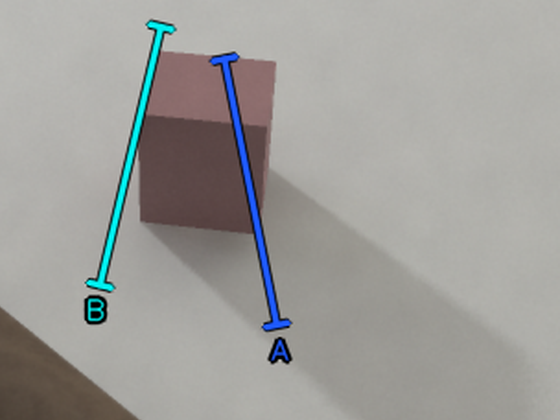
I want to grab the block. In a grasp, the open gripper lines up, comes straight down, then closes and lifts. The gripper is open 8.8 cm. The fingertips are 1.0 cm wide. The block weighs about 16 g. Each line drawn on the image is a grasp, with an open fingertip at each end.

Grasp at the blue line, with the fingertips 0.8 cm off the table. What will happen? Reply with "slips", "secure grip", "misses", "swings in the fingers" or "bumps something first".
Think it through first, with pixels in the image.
Open fingertips: [224, 59] and [276, 325]
Way in: clear.
The fingers overlap it by 2.2 cm from their tips.
Width at the pads: 2.5 cm
Once gripped, the pads press on it about 5° from head-on.
Weight: about 16 g
Center of mass: [207, 142], 1.0 cm horizontally from the middle of where it's gripped
The pads can hold that.
Answer: secure grip
